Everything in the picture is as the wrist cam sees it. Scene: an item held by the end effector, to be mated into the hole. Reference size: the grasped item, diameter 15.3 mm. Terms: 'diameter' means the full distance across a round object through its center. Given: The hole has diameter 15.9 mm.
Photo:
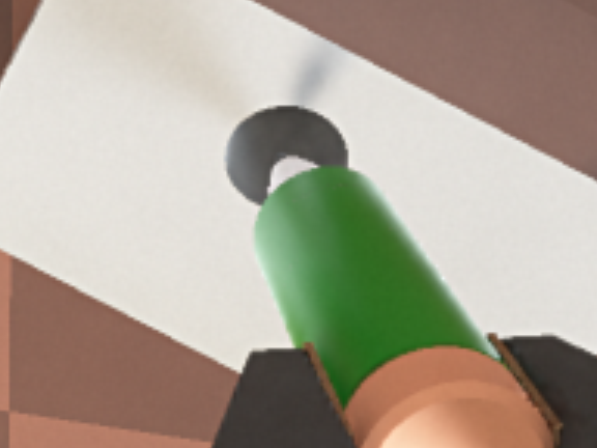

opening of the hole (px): (285, 159)
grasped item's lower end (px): (280, 158)
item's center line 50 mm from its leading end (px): (355, 292)
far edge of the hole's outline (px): (273, 210)
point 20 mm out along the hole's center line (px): (264, 244)
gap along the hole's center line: 0.0059 m
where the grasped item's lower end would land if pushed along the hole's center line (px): (286, 134)

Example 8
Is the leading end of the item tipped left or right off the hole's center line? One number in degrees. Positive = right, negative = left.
-12

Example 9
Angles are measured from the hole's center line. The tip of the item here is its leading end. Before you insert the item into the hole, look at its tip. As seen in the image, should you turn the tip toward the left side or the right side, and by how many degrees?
The right side, 12 degrees

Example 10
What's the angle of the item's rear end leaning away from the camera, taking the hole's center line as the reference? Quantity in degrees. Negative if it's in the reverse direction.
-18

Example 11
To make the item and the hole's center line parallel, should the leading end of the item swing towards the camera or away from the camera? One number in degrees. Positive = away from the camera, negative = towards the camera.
-18

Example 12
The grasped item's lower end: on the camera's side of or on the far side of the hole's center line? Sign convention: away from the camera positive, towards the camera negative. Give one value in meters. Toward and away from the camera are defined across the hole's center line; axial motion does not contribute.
-0.0036

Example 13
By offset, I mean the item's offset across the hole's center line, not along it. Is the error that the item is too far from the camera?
No
